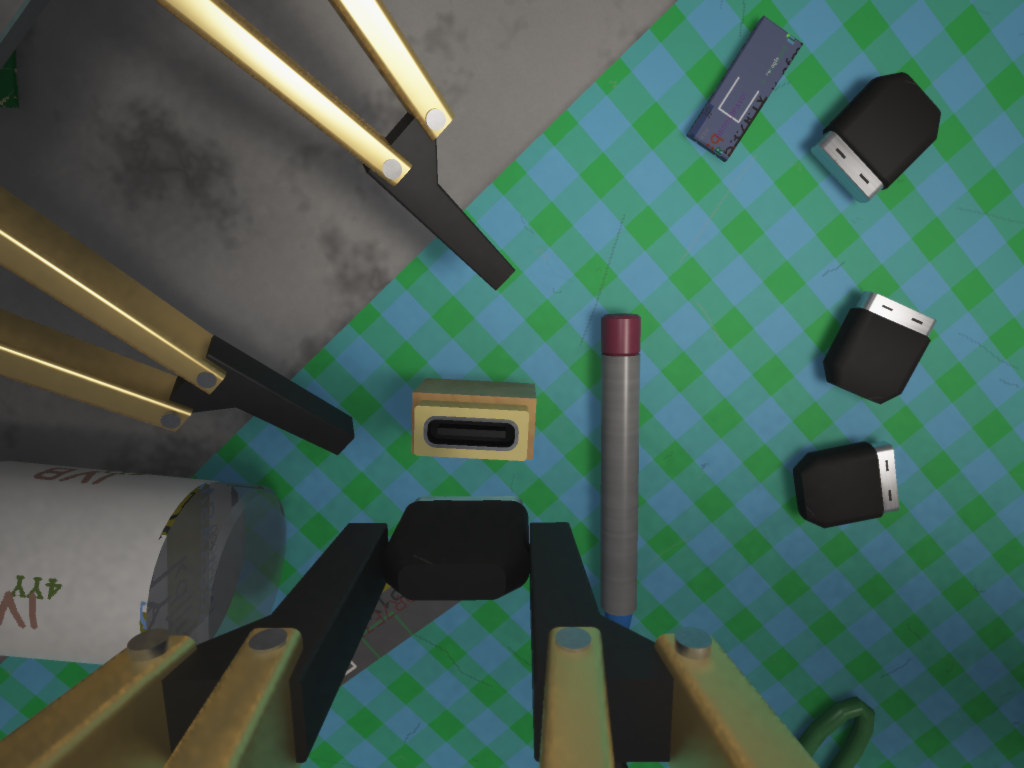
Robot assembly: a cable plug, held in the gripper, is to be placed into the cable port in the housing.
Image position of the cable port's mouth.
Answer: [471, 433]

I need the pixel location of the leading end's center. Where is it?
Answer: [468, 510]

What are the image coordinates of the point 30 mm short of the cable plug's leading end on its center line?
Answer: [453, 573]

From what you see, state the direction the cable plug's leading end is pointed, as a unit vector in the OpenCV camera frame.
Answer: [0.00, -0.18, 0.98]

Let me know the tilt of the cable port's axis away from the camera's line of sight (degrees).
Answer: 16.1°

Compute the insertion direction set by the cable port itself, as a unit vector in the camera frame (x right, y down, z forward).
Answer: [0.00, -0.18, 0.98]

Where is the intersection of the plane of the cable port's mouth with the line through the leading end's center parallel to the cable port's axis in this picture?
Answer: [480, 458]

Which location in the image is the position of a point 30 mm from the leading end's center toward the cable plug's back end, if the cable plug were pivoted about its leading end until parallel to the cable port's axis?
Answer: [453, 573]

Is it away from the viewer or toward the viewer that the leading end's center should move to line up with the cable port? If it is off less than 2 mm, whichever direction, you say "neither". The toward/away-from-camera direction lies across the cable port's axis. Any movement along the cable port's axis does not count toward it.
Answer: toward

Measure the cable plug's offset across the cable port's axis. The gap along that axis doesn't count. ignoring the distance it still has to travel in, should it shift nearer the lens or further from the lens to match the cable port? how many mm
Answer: nearer the lens, 6.7 mm

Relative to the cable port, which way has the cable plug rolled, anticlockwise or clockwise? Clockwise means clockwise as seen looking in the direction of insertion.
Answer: anticlockwise

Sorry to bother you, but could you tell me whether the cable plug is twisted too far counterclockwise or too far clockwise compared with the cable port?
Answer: Counterclockwise
